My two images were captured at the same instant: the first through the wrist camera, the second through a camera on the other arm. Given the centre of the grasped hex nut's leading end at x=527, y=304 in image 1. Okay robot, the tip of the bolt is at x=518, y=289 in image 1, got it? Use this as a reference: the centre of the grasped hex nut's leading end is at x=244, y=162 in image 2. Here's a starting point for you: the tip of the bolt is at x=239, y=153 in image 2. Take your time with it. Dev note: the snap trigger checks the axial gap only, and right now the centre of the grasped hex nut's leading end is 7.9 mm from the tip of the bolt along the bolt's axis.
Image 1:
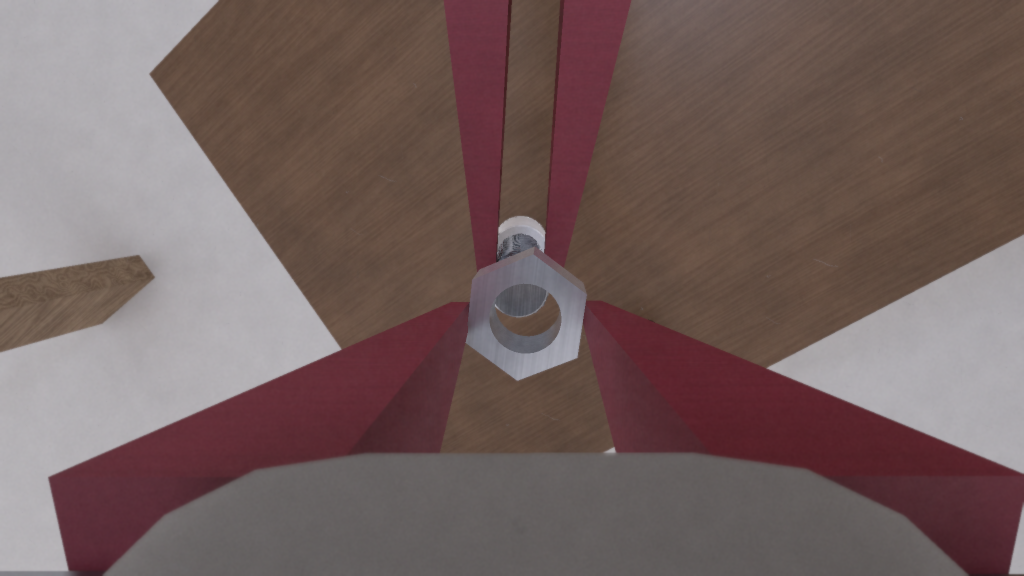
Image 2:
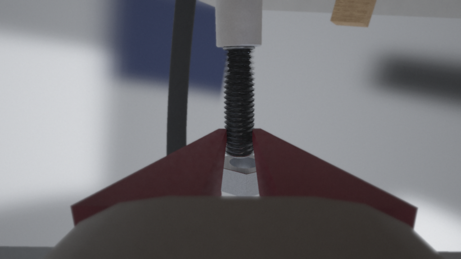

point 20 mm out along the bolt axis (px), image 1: x=517, y=304
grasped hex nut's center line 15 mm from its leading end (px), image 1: x=525, y=317
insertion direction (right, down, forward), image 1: [0.02, -0.22, 0.97]
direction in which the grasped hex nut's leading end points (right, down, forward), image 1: [0.07, -0.20, 0.98]
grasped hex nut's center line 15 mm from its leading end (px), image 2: x=243, y=182
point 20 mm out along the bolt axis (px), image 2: x=239, y=180
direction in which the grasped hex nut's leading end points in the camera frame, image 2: [0.03, -0.96, -0.27]
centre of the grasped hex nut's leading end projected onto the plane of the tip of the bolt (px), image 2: x=244, y=151
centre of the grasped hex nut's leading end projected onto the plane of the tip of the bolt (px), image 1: x=527, y=298
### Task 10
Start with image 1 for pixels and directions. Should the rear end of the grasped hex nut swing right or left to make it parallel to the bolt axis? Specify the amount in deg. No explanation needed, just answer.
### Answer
right, 3°
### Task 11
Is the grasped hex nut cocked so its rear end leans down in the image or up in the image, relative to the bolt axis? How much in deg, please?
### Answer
up, 1°
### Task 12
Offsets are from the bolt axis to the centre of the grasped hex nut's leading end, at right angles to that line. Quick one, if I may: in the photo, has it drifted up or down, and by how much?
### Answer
Down, 3.2 mm
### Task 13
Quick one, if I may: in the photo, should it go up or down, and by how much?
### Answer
Up, 3.2 mm
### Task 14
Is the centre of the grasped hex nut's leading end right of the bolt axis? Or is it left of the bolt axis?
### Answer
right
